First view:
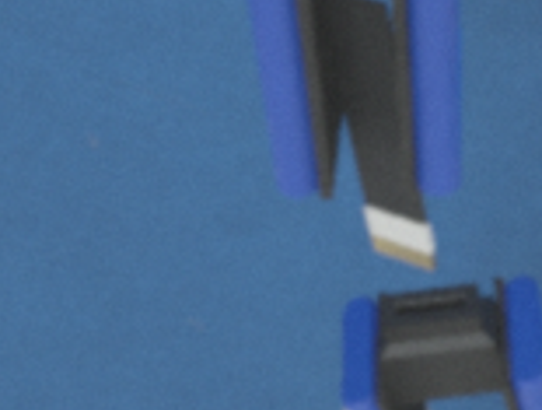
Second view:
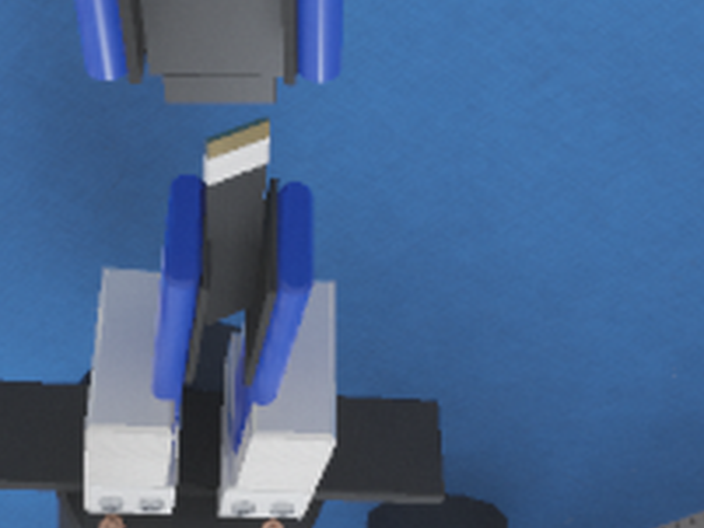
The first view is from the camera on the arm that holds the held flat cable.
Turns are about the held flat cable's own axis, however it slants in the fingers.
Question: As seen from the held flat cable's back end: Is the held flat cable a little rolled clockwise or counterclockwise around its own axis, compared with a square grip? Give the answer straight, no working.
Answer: clockwise

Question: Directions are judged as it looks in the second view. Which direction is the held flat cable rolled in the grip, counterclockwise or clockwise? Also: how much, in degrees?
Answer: counterclockwise, 27°

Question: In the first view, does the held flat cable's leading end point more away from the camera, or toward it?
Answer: away

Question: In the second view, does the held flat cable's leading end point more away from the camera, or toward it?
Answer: toward

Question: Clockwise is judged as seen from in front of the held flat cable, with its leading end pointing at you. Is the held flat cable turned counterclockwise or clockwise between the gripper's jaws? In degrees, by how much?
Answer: counterclockwise, 27°
